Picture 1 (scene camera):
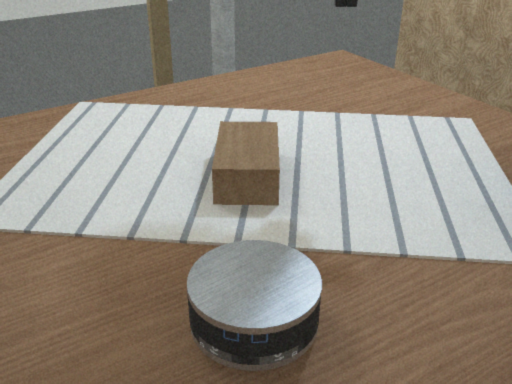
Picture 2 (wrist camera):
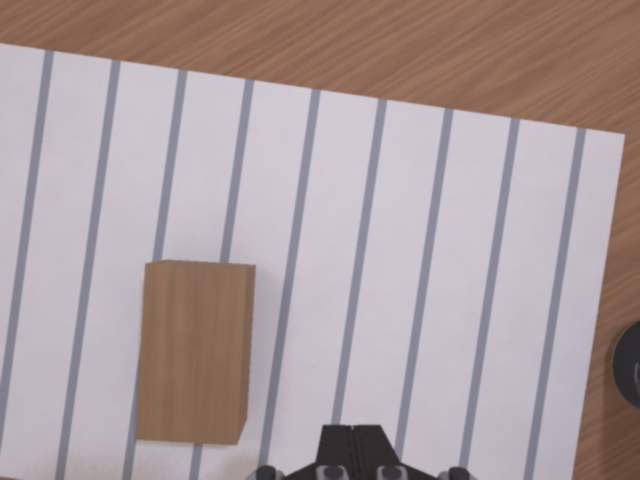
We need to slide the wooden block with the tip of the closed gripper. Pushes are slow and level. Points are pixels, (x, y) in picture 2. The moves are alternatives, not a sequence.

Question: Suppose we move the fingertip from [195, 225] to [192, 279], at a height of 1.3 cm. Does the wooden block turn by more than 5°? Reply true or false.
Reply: false

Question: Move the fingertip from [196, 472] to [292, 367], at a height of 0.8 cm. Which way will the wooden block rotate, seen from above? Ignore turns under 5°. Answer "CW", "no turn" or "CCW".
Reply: CCW

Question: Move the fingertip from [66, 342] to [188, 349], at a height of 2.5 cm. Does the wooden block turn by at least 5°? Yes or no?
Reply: No

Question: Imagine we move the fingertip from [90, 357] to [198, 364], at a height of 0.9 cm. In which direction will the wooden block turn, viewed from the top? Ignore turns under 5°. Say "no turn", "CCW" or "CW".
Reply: CCW

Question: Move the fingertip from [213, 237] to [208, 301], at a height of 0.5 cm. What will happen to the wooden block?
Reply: It slides along with almost no turn.

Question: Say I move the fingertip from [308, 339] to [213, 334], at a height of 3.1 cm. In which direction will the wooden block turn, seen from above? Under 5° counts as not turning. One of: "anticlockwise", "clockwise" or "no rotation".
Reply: anticlockwise

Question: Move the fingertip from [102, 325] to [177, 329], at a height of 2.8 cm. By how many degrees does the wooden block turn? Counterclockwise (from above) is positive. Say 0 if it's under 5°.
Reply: -16

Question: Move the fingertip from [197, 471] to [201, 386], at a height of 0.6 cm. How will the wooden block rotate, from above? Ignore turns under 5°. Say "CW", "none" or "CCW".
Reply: none

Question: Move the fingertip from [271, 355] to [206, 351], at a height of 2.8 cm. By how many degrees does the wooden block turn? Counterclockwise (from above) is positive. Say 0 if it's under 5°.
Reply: 0
